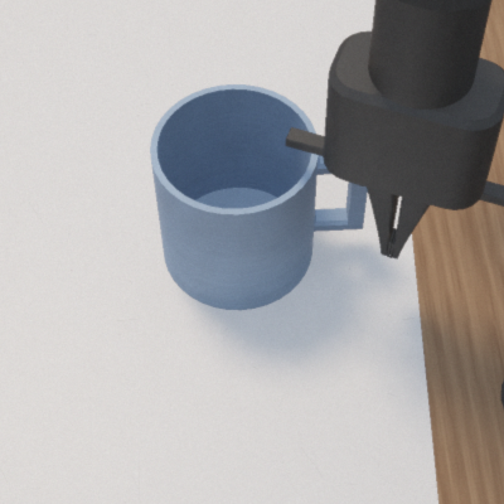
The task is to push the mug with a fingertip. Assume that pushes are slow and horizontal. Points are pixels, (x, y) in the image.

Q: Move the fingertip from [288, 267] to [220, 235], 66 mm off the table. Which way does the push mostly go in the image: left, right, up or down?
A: left

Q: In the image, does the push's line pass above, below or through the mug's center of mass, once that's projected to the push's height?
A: Below it

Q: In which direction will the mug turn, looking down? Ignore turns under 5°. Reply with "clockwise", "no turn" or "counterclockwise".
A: clockwise
